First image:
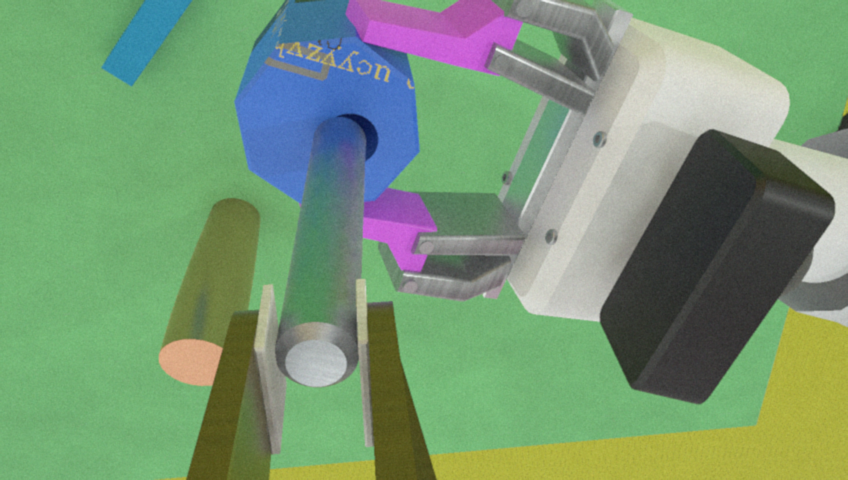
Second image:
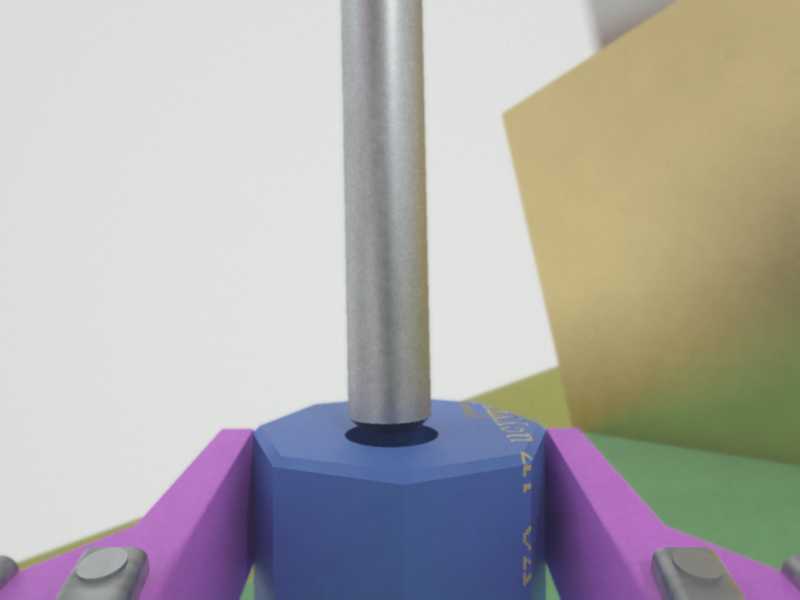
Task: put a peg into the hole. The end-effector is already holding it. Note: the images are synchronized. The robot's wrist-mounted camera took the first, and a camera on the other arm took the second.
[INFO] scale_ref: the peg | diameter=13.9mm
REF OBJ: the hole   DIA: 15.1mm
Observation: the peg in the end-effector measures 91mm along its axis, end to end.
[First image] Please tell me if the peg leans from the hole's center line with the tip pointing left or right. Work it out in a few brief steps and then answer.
Tip at [339, 138]
50 mm back along its center line: [329, 234]
If it were straight, that would be at [339, 233]
The difference has a component of 10.1 px left
At about 4.79 px/mm, that's 10.1 / 4.79 = 2.1 mm
Its back end leans asin(2.1 / 50) = 2° that way, so its tip points right
Final answer: Right
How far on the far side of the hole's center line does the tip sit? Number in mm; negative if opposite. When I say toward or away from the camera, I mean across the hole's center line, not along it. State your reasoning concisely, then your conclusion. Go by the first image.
The first image: tip at [339, 138], hole at [350, 139]
The second image: tip at [390, 426], hole at [391, 433]
Let g be the gap along the axis, d the offset away from the first image's camera, and s the offset to the right in the first image
s ≈ -2.8 mm
In the first image it looks -0.4 mm out along the axis: 0.4 g + 0.92 d + 0.02 s = -0.4
In the second image it looks 1.1 mm out along the axis: 0.97 g - 0.07 d - 0.25 s = 1.1
Solving: g = 0.4 mm, d = -0.5 mm
Final answer: -0.5
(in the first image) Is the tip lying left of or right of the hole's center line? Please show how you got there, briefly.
Tip at [339, 138], hole at [350, 139]
Gap along the axis ≈ 0.4 mm
Pushed straight in, it lands at [339, 138]
Its miss has a component of 10.4 px left
Scale that way ≈ 3.75 px/mm
Offset = 10.4 / 3.75 = 2.8 mm
Final answer: Left
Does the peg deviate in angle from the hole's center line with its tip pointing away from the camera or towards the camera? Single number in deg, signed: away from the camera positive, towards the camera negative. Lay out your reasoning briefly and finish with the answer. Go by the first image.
If it were straight, the peg would be seen about 23° from end-on
It's seen about 24° from end-on
Its back end leans 24 - 23 = 1° away from the camera, so its tip points towards the camera
Final answer: -1
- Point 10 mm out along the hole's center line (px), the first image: [350, 155]
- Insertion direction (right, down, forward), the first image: [-0.10, -0.51, 0.85]
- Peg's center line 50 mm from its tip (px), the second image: [384, 129]
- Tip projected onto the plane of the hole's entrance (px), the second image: [390, 429]
